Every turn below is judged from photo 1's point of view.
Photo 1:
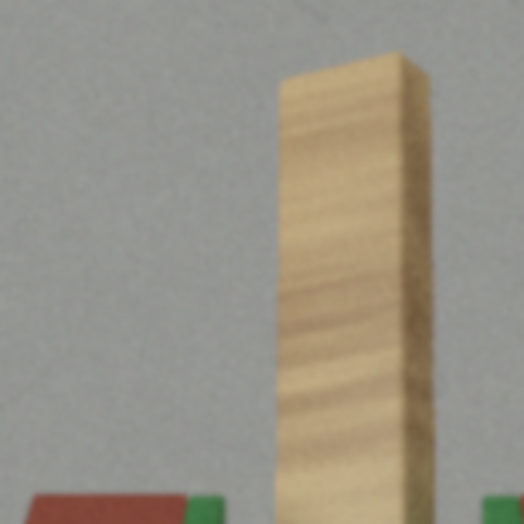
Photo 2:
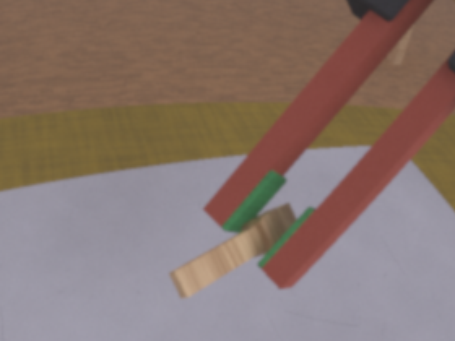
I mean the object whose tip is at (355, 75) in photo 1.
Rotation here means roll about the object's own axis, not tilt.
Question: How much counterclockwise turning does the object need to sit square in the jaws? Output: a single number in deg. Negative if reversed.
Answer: -29
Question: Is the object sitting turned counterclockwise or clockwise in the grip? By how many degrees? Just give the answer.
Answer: counterclockwise, 29°
